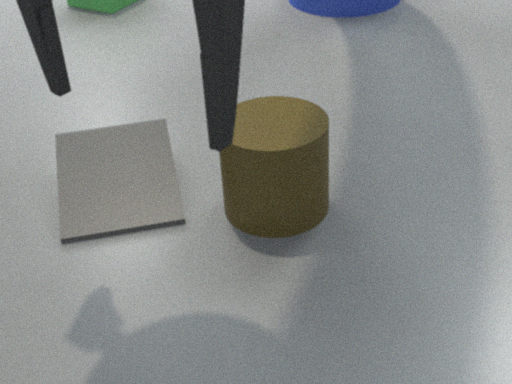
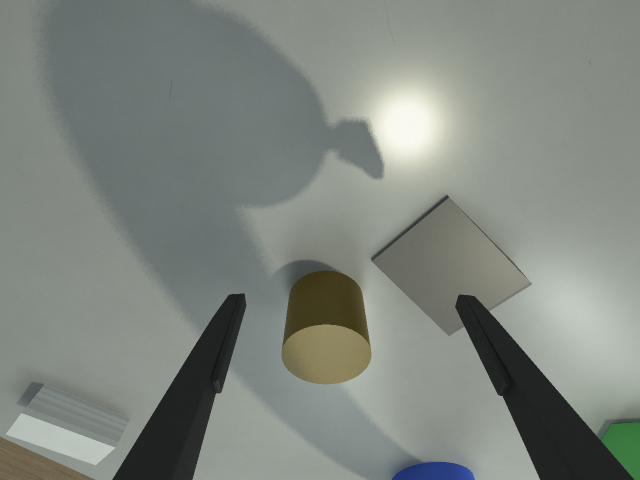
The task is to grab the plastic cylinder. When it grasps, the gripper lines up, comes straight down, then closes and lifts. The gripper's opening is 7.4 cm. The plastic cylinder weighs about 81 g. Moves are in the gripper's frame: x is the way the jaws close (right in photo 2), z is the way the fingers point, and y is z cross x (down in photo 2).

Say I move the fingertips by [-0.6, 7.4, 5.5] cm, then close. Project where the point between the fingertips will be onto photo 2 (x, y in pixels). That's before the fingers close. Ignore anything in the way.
[328, 330]

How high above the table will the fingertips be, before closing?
2.5 cm

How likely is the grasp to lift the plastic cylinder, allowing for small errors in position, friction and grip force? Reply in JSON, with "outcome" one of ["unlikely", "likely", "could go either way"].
{"outcome": "likely"}
